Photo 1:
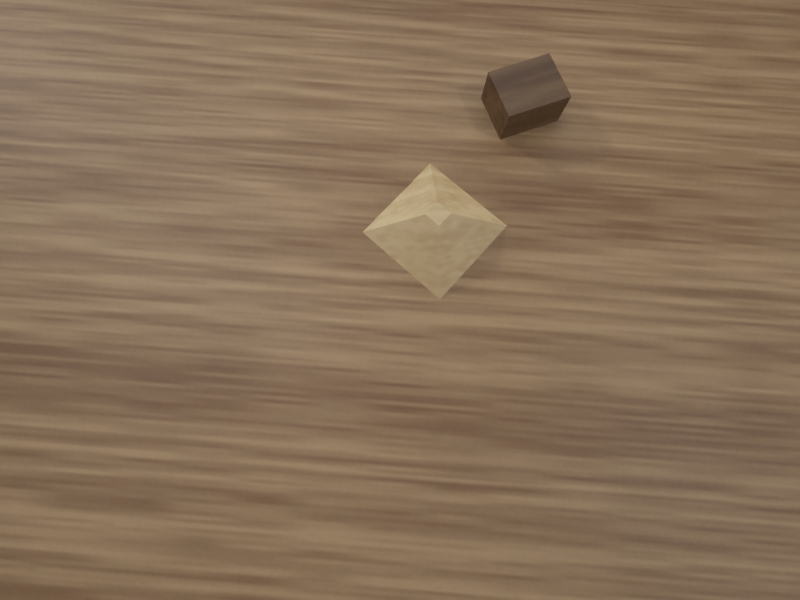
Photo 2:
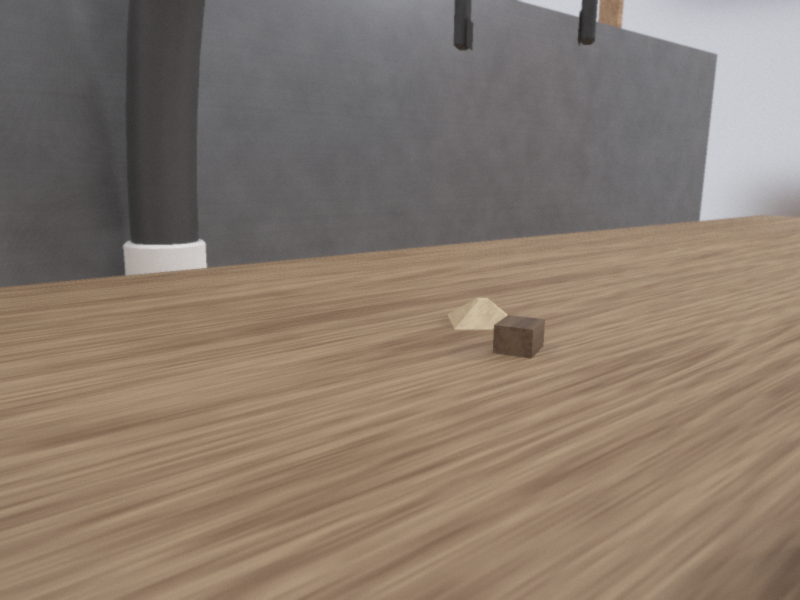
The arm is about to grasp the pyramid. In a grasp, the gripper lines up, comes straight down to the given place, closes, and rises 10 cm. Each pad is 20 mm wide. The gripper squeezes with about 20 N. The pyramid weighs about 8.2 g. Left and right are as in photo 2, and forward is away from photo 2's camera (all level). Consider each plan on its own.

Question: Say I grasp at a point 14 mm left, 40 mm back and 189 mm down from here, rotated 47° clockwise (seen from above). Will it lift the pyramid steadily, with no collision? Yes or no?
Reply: No

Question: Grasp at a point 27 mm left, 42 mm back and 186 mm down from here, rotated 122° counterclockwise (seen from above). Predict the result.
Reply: It slips out of the fingers as they lift.

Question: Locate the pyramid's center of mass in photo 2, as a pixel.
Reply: [482, 314]
